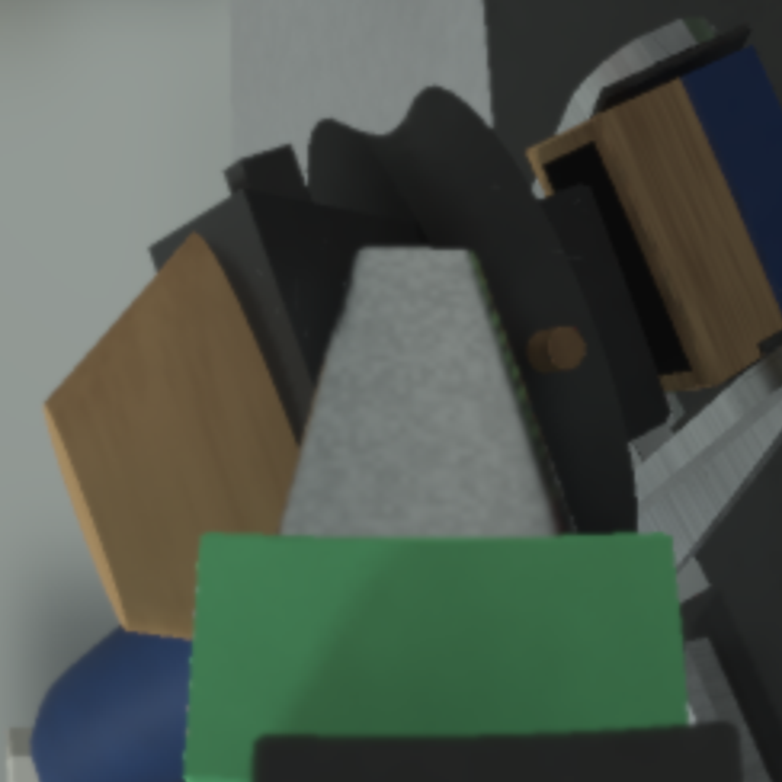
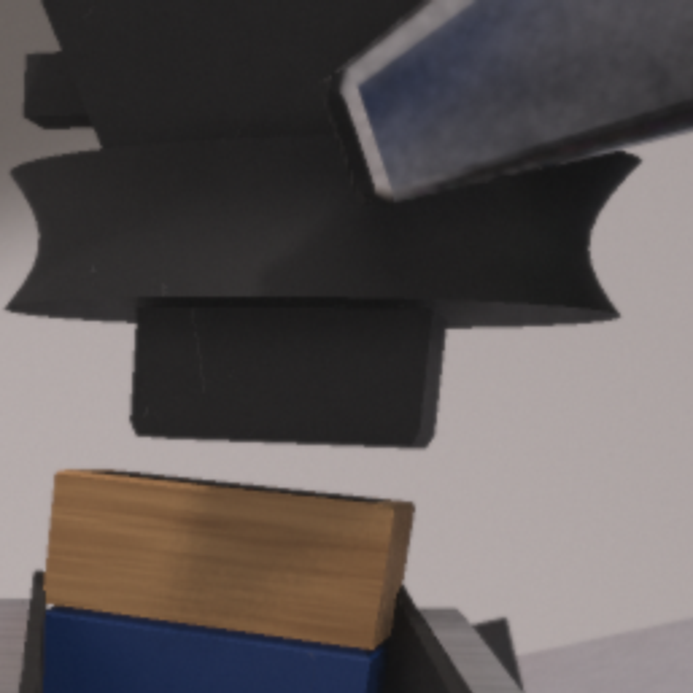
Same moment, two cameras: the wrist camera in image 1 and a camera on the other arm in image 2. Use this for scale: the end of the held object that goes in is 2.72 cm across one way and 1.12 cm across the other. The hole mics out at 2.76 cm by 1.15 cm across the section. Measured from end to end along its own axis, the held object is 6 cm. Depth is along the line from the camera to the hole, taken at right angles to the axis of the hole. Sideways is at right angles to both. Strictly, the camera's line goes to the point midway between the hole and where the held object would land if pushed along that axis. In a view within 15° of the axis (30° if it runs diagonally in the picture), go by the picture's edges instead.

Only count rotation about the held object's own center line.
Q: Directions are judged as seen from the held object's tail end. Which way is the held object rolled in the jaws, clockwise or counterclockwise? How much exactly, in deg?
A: 28° clockwise

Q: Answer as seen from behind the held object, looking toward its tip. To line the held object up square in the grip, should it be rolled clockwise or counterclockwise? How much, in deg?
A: 28° counterclockwise

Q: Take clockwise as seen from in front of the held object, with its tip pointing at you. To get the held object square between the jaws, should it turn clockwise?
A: yes

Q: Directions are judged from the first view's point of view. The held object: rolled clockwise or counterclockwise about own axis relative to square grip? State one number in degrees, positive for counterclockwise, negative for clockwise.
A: -28
